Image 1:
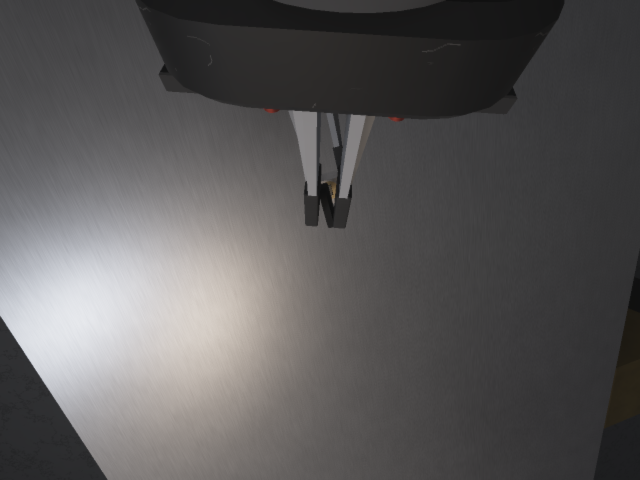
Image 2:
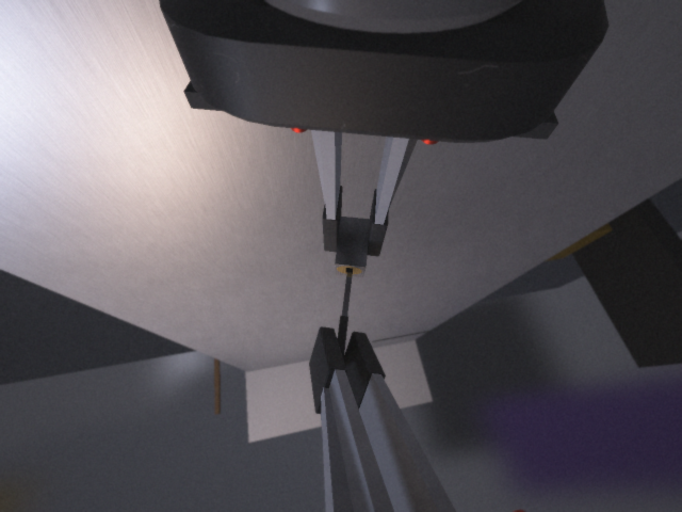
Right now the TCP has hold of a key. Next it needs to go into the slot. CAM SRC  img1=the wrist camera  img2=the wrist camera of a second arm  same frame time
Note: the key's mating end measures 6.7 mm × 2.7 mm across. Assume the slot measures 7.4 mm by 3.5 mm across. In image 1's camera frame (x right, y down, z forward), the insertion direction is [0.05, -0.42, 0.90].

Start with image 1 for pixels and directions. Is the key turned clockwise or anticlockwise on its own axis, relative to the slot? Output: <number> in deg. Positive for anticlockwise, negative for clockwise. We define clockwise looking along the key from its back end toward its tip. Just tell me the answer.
0

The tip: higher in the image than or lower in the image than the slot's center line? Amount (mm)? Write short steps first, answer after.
Tip at [329, 189], slot at [329, 190]
Gap along the axis ≈ 1.8 mm
Pushed straight in, it lands at [329, 188]
Its miss has a component of 1.9 px toward the top of the picture
Scale that way ≈ 1.44 px/mm
Offset = 1.9 / 1.44 = 1.3 mm
Final answer: 1.3 mm higher

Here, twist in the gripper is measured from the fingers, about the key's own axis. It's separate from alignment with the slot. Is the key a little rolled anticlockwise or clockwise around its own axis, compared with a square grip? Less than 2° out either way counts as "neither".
Anticlockwise

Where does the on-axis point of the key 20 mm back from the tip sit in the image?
[328, 198]

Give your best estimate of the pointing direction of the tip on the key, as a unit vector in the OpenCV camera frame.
[0.06, -0.44, 0.90]

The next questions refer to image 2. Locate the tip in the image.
[349, 273]

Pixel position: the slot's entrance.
[349, 270]

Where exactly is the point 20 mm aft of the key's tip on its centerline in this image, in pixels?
[344, 313]

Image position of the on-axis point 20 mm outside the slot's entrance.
[345, 310]

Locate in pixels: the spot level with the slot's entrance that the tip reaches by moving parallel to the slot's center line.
[350, 269]

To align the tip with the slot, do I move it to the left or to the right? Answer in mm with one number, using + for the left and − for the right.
+0.4
